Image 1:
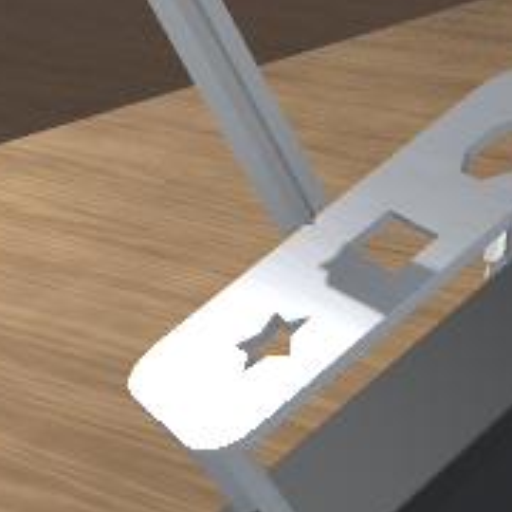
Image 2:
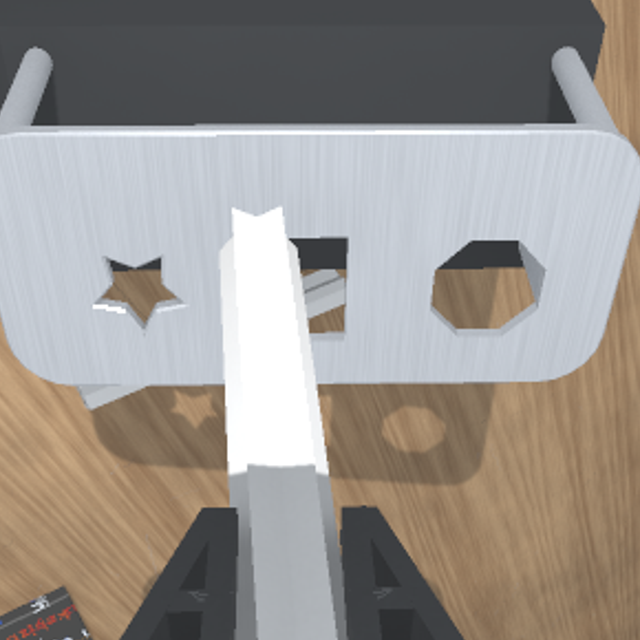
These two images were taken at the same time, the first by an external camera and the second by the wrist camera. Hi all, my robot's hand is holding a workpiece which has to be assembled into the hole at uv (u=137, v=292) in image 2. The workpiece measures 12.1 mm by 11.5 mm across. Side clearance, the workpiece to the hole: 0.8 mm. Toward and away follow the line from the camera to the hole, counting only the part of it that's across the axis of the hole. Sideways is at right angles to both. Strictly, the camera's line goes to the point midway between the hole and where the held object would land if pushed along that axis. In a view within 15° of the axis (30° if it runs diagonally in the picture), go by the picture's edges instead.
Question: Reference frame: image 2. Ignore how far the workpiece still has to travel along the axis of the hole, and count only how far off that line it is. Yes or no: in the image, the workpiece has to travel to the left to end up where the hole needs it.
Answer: Yes

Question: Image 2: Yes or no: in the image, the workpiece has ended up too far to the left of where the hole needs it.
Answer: No

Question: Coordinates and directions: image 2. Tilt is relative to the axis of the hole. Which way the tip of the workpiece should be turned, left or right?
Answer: It should be turned to the right.

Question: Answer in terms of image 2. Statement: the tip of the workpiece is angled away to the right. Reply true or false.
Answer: false

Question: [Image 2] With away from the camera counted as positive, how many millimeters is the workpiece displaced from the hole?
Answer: -18.4 mm

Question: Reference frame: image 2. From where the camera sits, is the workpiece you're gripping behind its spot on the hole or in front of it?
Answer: In front

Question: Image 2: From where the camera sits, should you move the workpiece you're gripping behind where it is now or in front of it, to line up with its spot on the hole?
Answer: Behind
